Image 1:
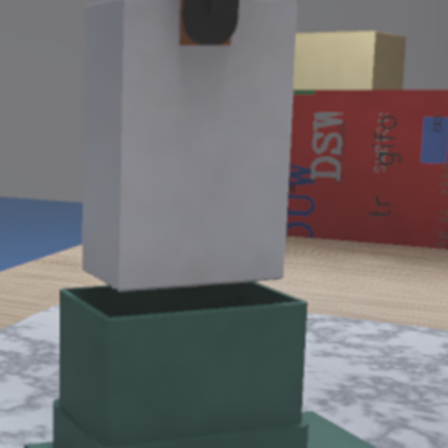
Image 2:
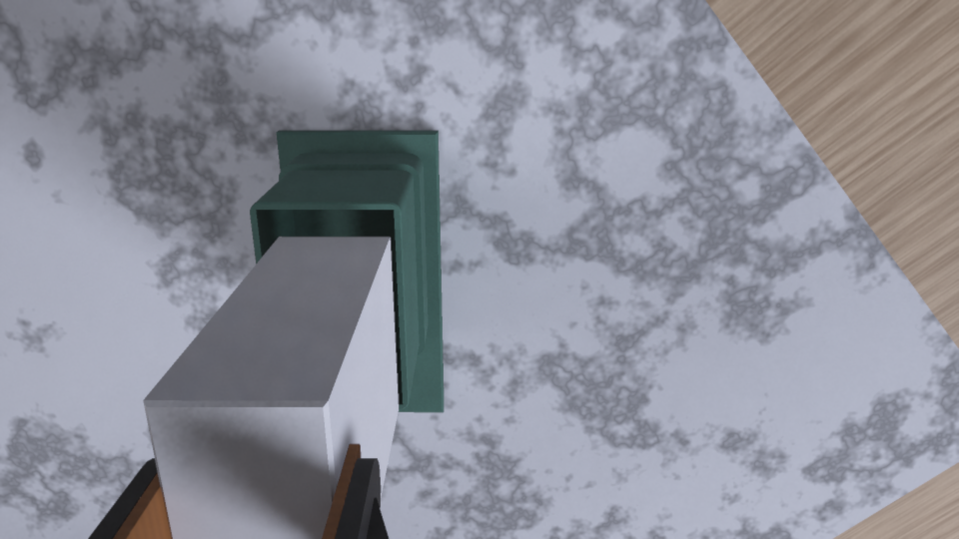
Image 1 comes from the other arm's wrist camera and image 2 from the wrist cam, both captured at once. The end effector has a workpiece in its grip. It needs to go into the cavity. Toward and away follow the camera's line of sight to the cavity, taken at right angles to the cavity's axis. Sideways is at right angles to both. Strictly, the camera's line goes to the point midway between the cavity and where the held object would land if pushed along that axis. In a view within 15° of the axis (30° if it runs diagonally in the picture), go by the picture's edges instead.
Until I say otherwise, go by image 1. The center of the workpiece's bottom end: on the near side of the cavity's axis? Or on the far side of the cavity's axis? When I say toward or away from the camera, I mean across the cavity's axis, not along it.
Far side
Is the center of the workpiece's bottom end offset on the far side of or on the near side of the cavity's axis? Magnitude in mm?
3.9 mm to the far side
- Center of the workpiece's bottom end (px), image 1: (180, 275)
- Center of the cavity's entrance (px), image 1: (179, 295)
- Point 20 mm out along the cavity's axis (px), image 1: (181, 231)
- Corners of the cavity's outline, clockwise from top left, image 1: (64, 288), (237, 276), (302, 301), (109, 317)
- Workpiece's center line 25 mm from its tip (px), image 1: (182, 195)
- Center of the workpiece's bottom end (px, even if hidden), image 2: (342, 326)
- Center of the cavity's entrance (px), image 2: (333, 312)
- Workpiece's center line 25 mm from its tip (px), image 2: (323, 370)
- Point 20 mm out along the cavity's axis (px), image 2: (318, 344)
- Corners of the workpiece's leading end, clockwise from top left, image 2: (282, 238), (387, 238), (396, 406), (300, 405)
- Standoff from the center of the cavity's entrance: 5.3 mm
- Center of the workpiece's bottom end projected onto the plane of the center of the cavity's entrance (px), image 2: (345, 318)
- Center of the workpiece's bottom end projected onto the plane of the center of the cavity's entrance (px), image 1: (179, 292)
